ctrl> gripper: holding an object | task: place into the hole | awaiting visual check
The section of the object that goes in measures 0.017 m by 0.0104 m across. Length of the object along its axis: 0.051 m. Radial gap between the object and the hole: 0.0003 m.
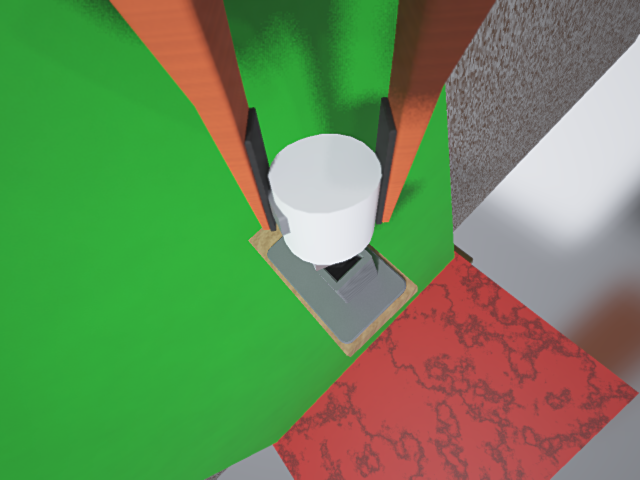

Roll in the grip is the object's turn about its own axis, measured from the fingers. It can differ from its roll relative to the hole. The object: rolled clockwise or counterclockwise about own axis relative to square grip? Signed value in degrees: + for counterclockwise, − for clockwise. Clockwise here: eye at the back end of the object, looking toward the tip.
22

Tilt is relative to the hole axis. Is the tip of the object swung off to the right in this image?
No.

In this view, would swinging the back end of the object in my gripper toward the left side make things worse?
No

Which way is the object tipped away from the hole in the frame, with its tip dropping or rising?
dropping

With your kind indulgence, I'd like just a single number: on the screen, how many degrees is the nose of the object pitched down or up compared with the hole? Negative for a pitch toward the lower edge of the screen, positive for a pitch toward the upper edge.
-10°

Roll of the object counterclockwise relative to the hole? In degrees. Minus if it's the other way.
-15

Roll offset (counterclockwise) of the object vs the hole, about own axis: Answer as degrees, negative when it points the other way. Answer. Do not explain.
-15

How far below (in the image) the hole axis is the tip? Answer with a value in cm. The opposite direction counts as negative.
0.66

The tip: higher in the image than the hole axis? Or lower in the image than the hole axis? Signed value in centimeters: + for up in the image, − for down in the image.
-0.66

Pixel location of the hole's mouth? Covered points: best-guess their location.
(342, 261)

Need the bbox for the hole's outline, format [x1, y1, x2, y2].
[323, 243, 361, 280]

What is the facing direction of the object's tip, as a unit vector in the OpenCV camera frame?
[0.06, 0.56, 0.83]

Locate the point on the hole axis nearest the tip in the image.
(329, 241)

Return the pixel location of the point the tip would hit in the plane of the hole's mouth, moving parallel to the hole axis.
(342, 274)

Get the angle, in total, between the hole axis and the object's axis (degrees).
16°
